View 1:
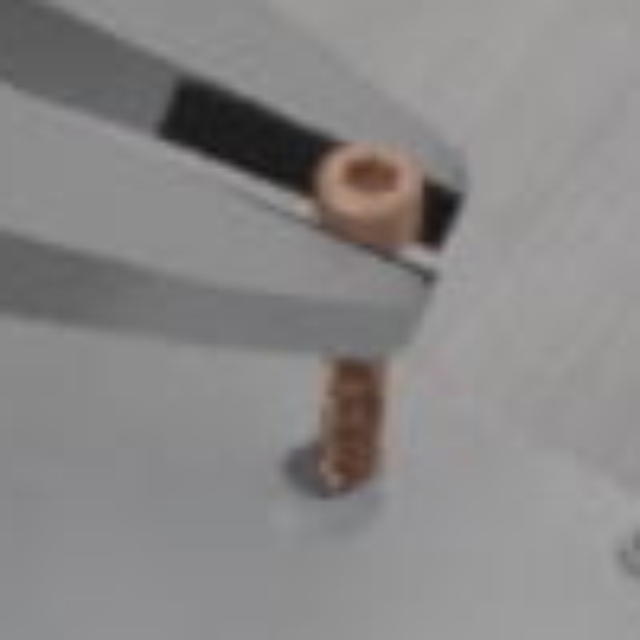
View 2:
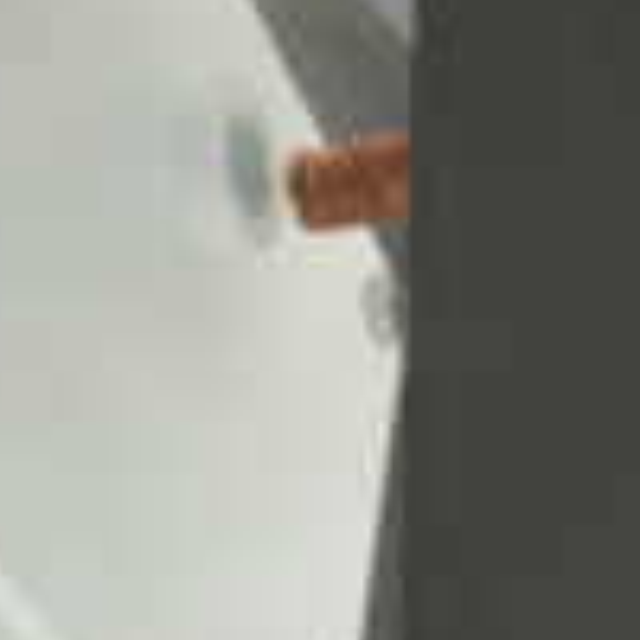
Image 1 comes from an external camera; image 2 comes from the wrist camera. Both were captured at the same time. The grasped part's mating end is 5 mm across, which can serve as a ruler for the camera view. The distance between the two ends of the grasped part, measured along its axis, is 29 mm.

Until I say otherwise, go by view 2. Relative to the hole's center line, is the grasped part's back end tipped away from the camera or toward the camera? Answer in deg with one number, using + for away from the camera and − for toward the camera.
0

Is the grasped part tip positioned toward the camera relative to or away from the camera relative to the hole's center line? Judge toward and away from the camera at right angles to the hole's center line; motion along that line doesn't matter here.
Away

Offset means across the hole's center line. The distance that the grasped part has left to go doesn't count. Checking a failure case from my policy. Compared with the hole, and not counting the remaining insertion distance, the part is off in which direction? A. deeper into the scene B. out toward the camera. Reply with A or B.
A
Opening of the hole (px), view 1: [322, 469]
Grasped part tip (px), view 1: [348, 466]
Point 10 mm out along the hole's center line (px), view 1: [329, 373]
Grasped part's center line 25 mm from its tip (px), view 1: [367, 220]
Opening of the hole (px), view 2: [248, 163]
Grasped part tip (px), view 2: [300, 192]
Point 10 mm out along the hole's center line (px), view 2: [415, 136]
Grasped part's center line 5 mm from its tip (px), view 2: [383, 179]
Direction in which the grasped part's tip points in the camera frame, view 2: [-0.97, 0.09, 0.24]
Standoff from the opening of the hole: 2.2 mm
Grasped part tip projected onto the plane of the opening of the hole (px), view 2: [265, 198]
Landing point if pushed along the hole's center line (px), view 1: [346, 486]
